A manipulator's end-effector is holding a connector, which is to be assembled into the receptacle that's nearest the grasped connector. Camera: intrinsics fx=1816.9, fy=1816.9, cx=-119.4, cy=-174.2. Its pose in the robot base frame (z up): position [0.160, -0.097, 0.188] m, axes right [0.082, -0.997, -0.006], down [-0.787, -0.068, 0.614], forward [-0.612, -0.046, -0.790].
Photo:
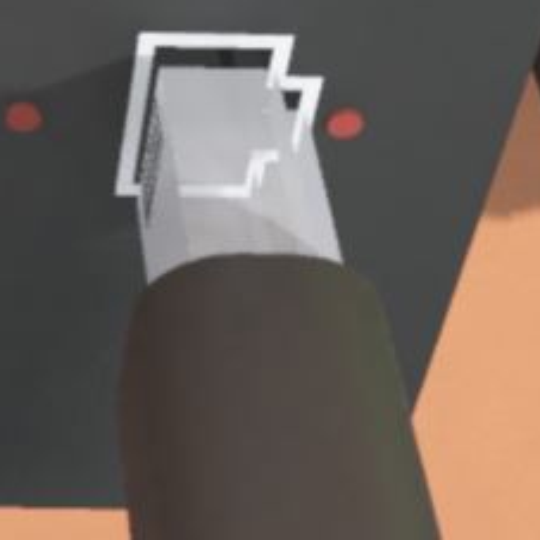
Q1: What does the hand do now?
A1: It's lined up and straight, so slide it straight in.
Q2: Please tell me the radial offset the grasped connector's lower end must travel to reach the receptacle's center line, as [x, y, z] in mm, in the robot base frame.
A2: [0.0, 0.0, 0.0]
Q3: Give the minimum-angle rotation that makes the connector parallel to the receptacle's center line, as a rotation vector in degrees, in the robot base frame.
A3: [0, 0, 0]
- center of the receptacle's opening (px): (201, 117)
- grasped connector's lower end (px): (204, 135)
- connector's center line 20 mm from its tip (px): (257, 437)
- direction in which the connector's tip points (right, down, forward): [0.01, -0.62, 0.79]
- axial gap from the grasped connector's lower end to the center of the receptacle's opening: 0.001 m
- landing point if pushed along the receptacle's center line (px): (200, 118)
